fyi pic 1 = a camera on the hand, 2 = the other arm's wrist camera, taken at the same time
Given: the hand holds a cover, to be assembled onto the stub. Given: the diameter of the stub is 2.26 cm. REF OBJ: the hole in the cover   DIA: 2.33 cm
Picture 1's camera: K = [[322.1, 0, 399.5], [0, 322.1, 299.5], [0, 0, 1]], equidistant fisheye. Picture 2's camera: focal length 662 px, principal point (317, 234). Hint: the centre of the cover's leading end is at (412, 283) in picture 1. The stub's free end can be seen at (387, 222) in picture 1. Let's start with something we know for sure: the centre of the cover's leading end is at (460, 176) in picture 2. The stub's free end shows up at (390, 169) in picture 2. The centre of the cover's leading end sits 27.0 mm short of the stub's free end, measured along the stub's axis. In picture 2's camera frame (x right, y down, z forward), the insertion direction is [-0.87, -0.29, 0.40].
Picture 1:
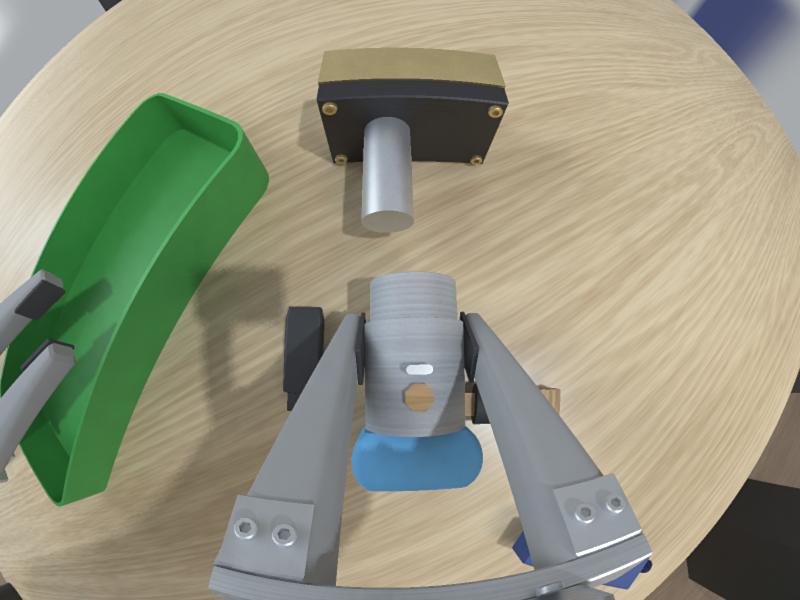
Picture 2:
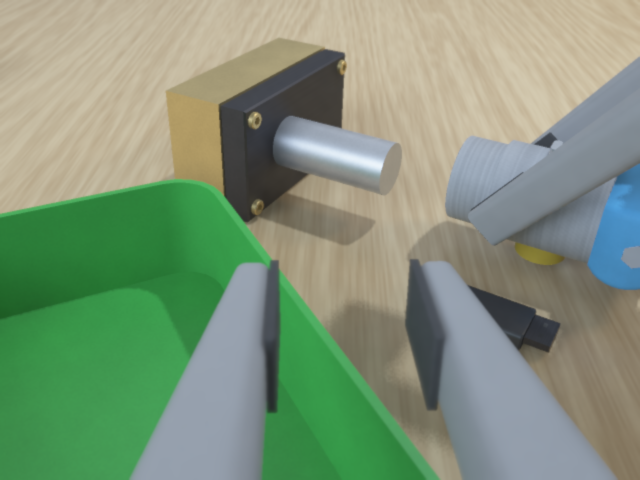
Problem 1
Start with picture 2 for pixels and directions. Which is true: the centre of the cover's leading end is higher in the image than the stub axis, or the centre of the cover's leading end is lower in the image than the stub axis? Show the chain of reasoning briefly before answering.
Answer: Leading end at (460, 176), stub at (390, 169)
Gap along the axis ≈ 27.0 mm
Pushed straight on, it lands at (400, 160)
Its miss has a component of 11.0 px up in the image
Scale that way ≈ 2.39 px/mm
Offset = 11.0 / 2.39 = 4.6 mm
Answer: higher

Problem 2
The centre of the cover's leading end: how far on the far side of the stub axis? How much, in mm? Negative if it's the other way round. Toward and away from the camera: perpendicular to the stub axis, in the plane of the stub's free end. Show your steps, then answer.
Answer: Picture 2: leading end at (460, 176), stub at (390, 169)
Picture 1: leading end at (412, 283), stub at (387, 222)
Let g be the gap along the axis, d the offset away from picture 2's camera, and s the offset downward in picture 2
s ≈ -4.6 mm
In picture 2 it looks 28.4 mm out along the axis: 0.94 g + 0.33 d = 28.4
In picture 1 it looks 9.9 mm across the axis (right is positive): 0.88 d - 0.47 s = 9.9
Solving: g = 27.1 mm, d = 8.8 mm
Answer: +8.8
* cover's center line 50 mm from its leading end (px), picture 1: (415, 409)
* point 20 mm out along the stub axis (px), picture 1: (388, 266)
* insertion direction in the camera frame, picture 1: [-0.02, -0.98, 0.19]
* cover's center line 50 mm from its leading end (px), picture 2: (586, 210)
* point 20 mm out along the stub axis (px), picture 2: (436, 181)
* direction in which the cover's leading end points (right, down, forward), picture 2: [-0.87, -0.29, 0.41]
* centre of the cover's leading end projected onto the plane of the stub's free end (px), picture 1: (410, 222)
